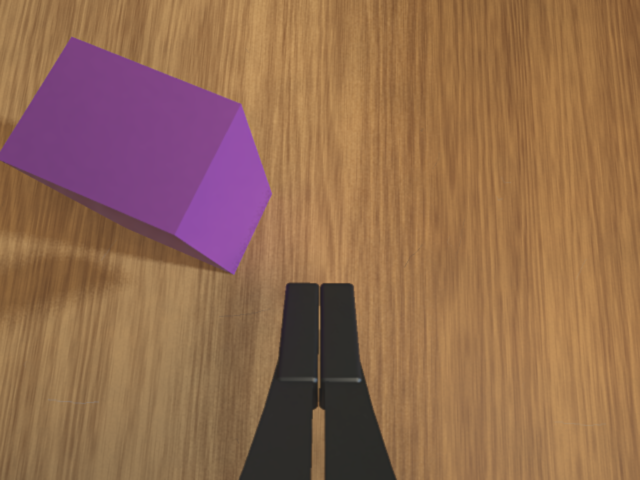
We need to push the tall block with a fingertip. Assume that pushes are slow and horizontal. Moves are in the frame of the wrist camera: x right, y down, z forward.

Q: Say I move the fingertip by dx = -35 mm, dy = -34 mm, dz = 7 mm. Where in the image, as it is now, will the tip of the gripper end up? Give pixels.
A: (202, 179)

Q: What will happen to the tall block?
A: It slides, and turns counterclockwise by about 5° (seen from above).

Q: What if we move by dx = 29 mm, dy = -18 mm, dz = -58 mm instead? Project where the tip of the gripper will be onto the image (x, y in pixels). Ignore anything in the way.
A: (519, 228)
